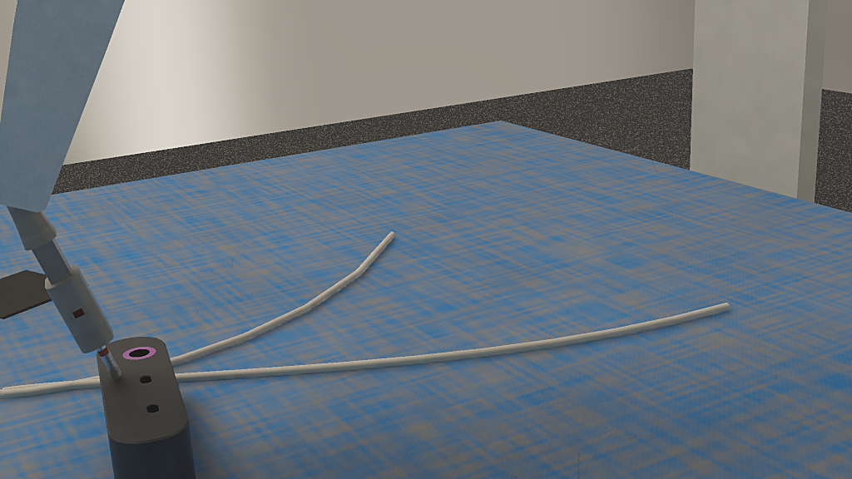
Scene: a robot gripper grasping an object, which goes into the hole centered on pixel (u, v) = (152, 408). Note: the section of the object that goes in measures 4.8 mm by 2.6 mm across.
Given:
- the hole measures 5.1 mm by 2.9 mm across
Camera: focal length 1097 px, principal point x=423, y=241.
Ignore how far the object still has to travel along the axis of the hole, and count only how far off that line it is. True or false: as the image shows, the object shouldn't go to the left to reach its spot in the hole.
True
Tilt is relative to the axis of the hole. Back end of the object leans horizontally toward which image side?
Left
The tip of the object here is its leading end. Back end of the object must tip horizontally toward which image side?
Right
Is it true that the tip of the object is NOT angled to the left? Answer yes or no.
yes
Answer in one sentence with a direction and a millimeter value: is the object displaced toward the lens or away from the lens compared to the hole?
It is displaced 24.0 mm away from the lens.
